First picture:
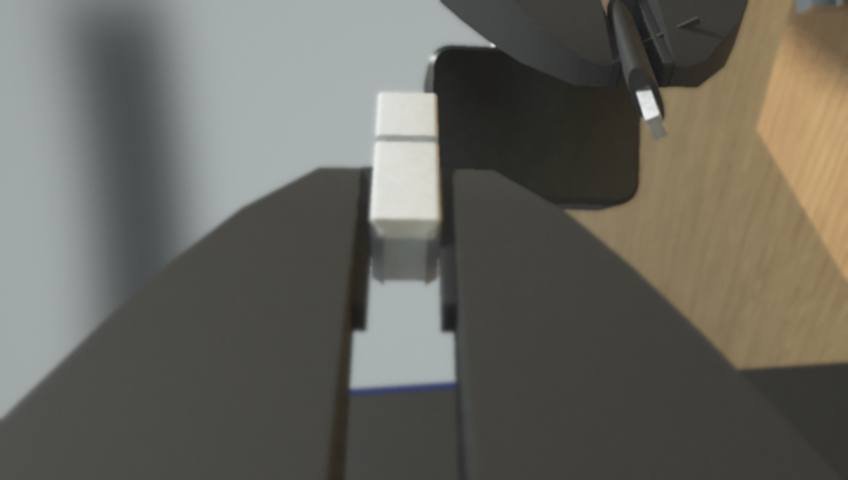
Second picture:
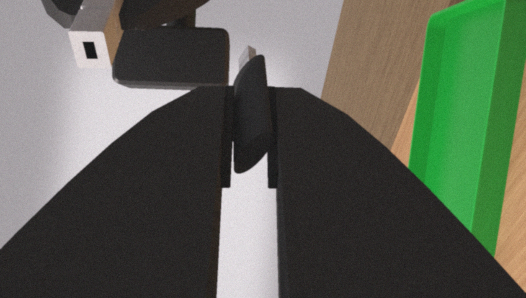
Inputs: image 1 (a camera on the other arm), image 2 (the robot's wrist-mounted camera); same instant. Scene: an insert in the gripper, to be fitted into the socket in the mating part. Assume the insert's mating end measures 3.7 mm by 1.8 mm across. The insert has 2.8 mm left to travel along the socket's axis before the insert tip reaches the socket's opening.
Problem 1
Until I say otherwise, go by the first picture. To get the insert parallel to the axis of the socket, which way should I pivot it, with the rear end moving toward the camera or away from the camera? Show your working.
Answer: Tip at x=656, y=127
20 mm back along its center line: x=632, y=54
If it were straight, that would be at x=627, y=48
The difference has a component of 7.0 px away from the camera
At about 5.92 px/mm, that's 7.0 / 5.92 = 1.2 mm
Its rear end leans asin(1.2 / 20) = 3° that way, so its tip points toward the camera
Answer: Toward
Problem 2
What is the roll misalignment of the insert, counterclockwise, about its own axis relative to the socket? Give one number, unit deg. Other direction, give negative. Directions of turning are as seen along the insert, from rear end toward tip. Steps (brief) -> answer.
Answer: Across its tip, its midline runs from x=650, y=130 to x=663, y=125
Matched to the socket, that would run from x=649, y=127 to x=663, y=128
So it's rolled about 31° clockwise
Answer: -31
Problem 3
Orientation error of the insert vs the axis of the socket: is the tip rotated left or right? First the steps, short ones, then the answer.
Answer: Tip at x=656, y=127
20 mm back along its center line: x=632, y=54
If it were straight, that would be at x=627, y=48
The difference has a component of 4.1 px right
At about 7.06 px/mm, that's 4.1 / 7.06 = 0.6 mm
Its rear end leans asin(0.6 / 20) = 2° that way, so its tip points left
Answer: Left
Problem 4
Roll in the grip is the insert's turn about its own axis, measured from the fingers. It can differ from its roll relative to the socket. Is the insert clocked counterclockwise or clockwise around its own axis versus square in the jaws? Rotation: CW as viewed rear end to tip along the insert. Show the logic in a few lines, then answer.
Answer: Across its tip, its midline runs from x=650, y=130 to x=663, y=125
Square in the fingers, that would run from x=649, y=127 to x=663, y=128
So it's rolled about 31° clockwise
Answer: Clockwise
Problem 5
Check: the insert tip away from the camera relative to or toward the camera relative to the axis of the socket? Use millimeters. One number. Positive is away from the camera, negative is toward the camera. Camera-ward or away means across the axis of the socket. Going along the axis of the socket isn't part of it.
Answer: +10.1
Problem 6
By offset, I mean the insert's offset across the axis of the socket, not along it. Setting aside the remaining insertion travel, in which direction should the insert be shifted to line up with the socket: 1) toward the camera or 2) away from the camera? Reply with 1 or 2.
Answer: 1
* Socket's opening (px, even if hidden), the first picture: x=407, y=123
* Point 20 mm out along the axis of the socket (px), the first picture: x=408, y=41
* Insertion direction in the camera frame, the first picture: [0.01, 0.68, -0.73]
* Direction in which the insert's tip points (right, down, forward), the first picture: [-0.04, 0.64, -0.76]
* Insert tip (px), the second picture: x=247, y=53
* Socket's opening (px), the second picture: x=90, y=50
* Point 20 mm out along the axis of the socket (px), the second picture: x=63, y=115
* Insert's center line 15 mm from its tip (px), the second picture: x=249, y=98
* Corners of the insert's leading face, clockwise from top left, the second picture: x=248, y=44, x=255, y=48, x=246, y=62, x=238, y=58
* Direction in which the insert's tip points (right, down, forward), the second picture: [-0.05, -0.67, 0.74]
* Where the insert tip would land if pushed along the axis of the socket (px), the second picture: x=247, y=45
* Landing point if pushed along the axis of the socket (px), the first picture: x=661, y=141
